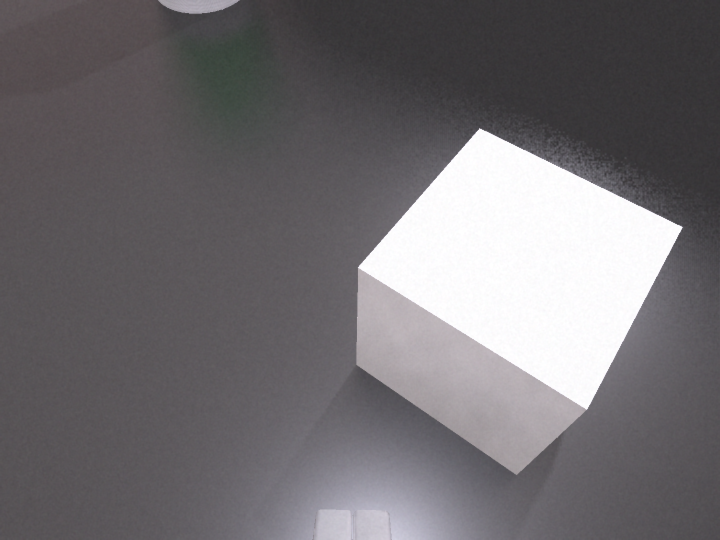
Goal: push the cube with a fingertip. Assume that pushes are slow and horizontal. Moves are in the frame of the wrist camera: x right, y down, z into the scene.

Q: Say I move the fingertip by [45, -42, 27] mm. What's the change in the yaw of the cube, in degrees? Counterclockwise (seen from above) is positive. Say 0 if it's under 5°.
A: 30

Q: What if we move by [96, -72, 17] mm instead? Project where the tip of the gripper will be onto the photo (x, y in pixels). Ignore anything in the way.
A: [709, 236]
